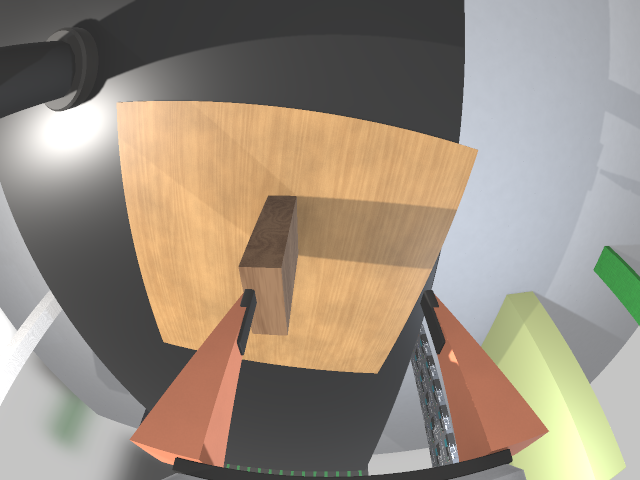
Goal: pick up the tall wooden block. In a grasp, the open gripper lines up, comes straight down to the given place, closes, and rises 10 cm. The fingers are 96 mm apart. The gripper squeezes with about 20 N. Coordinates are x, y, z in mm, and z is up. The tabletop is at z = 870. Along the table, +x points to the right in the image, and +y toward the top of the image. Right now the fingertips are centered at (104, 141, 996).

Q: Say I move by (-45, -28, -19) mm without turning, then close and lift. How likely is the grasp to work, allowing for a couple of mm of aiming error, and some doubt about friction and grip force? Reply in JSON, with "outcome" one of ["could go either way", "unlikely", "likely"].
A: {"outcome": "could go either way"}
